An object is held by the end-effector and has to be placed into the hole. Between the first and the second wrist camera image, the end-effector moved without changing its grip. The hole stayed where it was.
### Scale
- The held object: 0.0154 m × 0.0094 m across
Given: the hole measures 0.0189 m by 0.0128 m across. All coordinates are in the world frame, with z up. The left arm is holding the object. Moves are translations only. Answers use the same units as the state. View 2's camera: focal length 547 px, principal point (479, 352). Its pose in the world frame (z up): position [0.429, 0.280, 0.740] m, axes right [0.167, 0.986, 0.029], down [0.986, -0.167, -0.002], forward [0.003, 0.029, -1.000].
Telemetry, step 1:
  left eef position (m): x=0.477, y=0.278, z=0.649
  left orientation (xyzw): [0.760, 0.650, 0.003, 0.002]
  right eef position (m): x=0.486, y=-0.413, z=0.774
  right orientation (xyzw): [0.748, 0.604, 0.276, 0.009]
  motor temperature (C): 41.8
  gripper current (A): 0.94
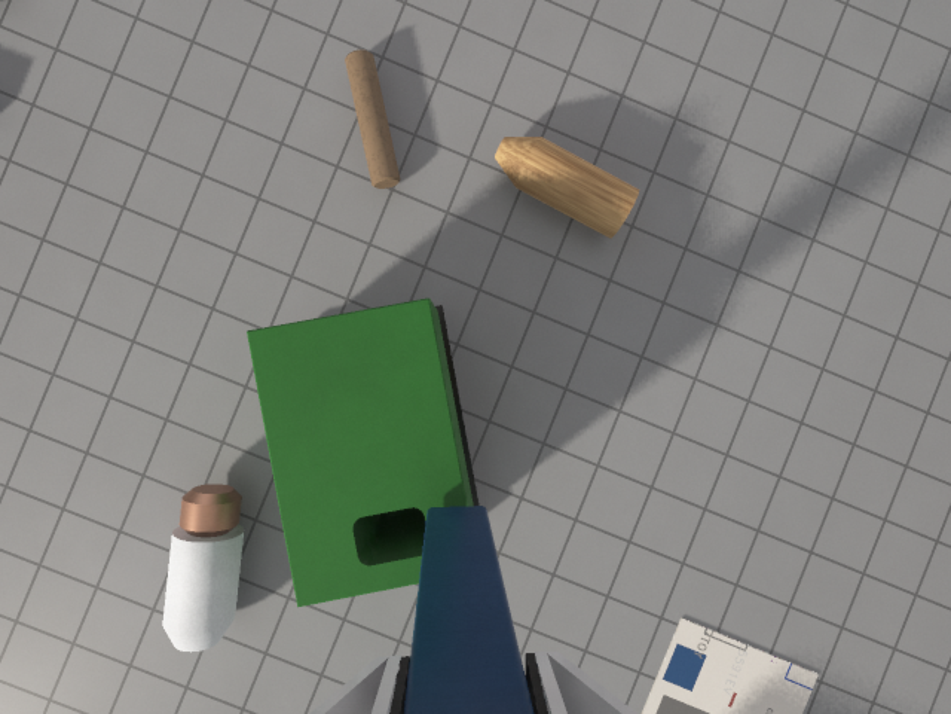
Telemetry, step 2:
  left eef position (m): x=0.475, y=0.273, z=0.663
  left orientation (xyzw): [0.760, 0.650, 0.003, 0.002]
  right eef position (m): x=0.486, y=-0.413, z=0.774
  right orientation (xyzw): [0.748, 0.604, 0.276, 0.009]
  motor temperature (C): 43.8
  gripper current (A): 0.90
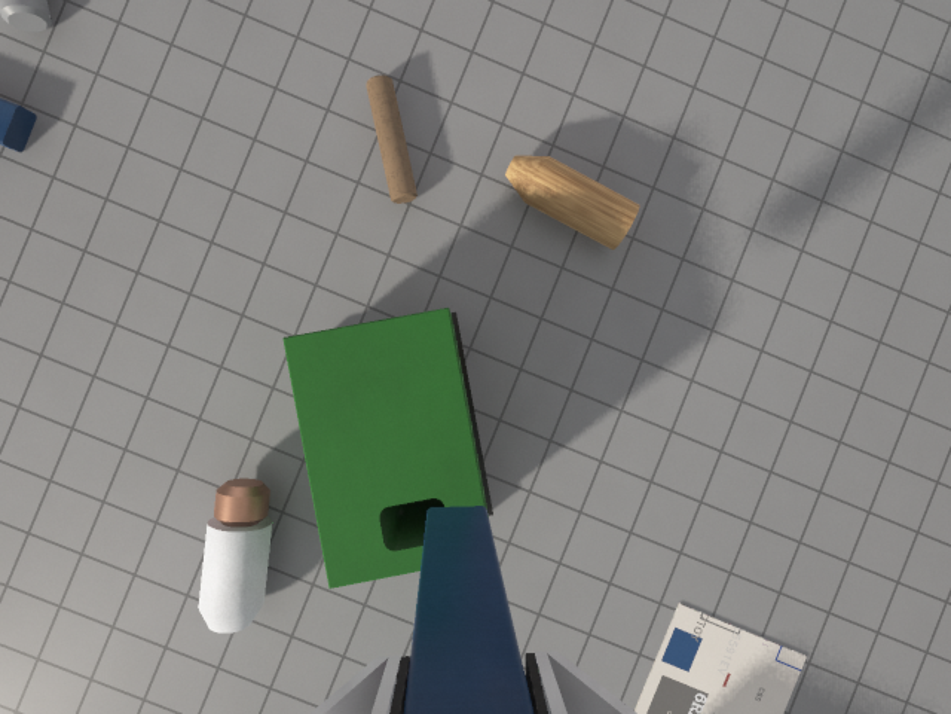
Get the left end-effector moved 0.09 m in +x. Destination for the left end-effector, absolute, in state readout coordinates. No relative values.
x=0.565, y=0.273, z=0.663

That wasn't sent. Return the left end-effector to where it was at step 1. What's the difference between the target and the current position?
x=0.002, y=0.005, z=-0.014
